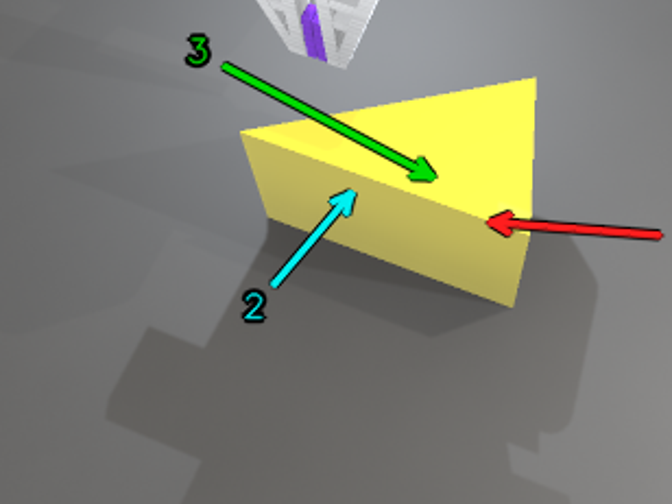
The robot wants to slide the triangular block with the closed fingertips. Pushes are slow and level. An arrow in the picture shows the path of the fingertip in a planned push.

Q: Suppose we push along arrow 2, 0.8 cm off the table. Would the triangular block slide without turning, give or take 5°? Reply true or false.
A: false
